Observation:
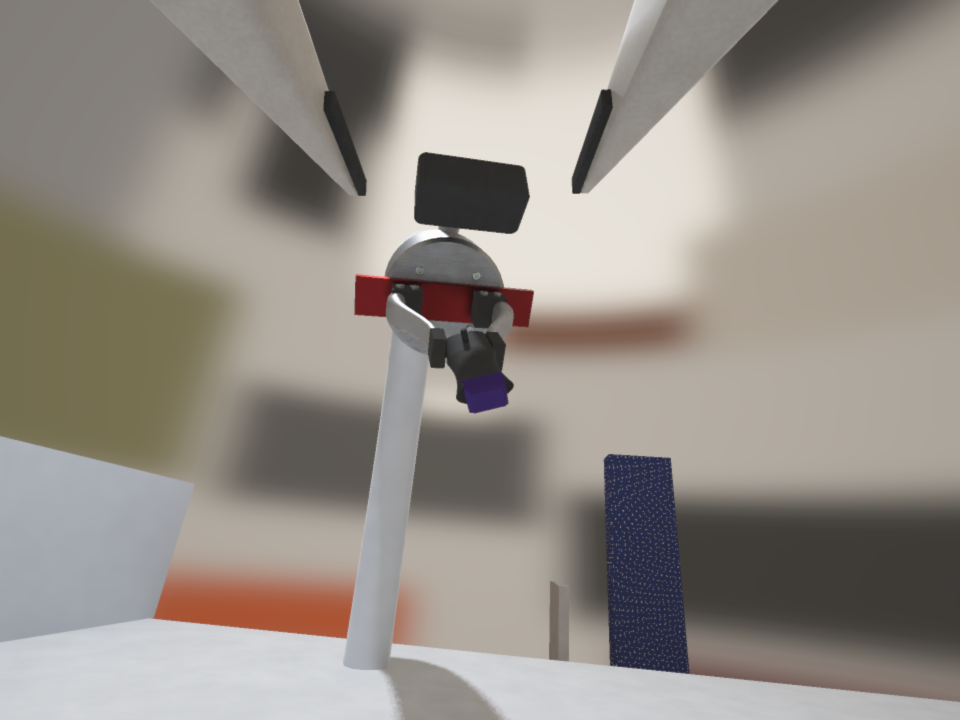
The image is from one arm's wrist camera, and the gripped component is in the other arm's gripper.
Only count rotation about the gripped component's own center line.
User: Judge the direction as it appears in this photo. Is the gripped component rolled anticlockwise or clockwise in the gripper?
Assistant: Anticlockwise

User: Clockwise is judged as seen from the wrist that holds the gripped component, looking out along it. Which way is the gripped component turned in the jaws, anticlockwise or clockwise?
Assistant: Clockwise

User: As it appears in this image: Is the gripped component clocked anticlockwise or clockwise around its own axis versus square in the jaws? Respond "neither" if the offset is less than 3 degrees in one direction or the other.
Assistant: Anticlockwise
